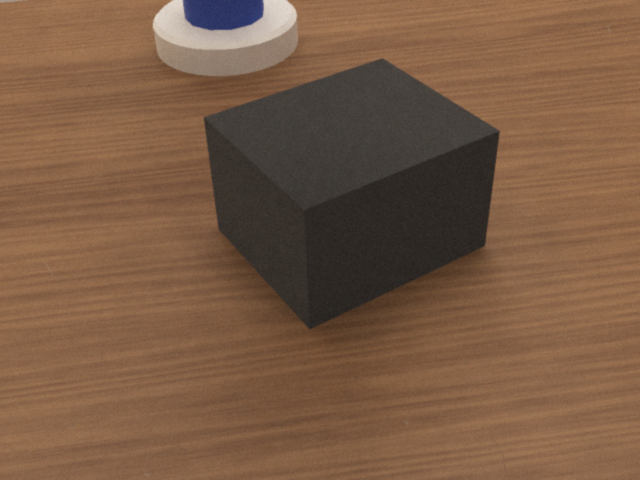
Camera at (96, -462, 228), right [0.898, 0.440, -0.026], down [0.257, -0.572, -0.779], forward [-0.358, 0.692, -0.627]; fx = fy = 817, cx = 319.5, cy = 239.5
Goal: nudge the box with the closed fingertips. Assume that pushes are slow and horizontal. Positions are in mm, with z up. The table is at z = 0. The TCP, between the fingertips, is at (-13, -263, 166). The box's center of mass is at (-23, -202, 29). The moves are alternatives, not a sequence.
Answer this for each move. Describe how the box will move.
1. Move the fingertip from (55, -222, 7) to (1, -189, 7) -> It slides, and turns counterclockwise by about 25° (seen from above).
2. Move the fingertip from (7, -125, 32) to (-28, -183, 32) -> It slides, and turns counterclockwise by about 10° (seen from above).
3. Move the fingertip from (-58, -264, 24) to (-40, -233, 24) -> It slides along with almost no turn.
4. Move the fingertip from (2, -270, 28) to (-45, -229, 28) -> It slides, and turns clockwise by about 40° (seen from above).
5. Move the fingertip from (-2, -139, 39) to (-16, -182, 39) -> It slides along with almost no turn.
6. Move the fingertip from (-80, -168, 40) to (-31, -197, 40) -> It slides along with almost no turn.
